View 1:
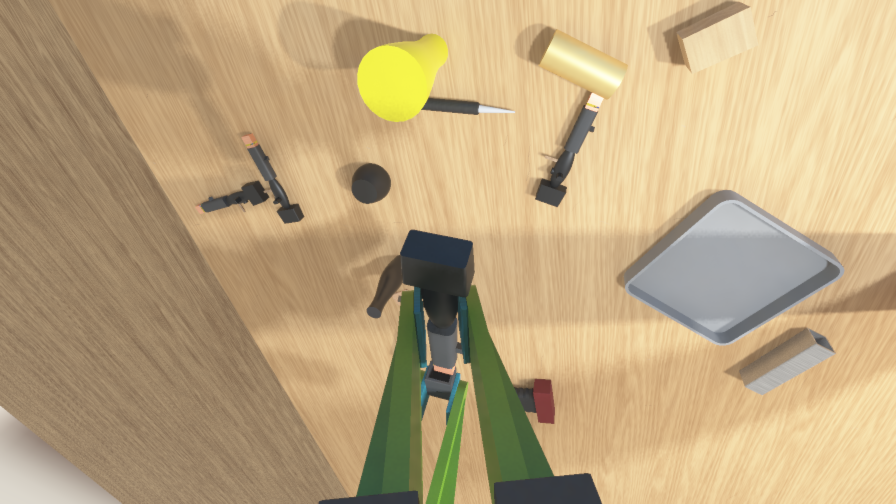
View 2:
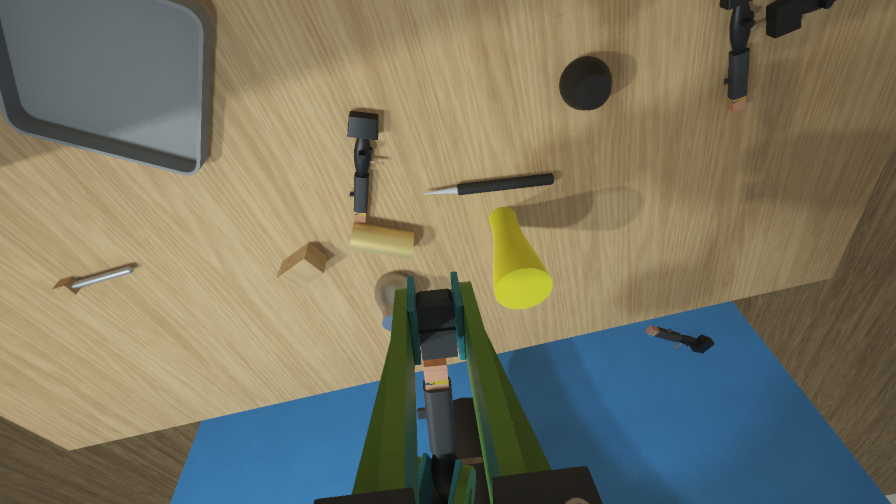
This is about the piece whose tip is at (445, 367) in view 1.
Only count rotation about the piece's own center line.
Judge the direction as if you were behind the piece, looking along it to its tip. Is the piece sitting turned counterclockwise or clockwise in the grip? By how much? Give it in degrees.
20 deg clockwise
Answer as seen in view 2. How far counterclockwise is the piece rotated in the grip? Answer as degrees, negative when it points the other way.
20
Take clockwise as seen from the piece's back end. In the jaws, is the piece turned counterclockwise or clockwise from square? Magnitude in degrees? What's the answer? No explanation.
20 deg clockwise
